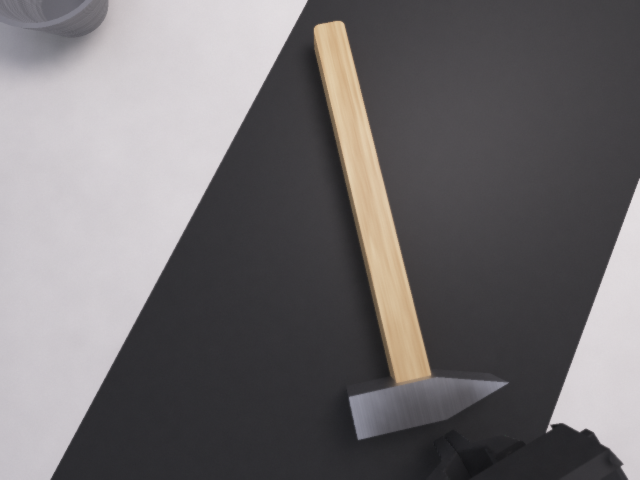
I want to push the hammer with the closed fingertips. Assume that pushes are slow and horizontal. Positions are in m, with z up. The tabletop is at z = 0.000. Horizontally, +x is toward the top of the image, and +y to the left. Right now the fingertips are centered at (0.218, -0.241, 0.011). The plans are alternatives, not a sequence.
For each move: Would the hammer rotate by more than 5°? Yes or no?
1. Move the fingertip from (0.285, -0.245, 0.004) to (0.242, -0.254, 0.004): Yes
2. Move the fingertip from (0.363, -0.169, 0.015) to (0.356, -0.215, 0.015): Yes
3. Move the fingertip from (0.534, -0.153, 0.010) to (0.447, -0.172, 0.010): No
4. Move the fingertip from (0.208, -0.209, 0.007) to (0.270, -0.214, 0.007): No
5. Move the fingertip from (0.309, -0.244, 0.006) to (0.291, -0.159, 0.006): Yes
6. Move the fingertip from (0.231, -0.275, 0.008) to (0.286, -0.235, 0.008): Yes
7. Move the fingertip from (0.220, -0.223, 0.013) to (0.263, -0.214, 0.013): No
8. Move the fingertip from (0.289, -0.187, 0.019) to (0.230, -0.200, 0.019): Yes
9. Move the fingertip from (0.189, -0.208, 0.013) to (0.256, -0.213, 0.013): No
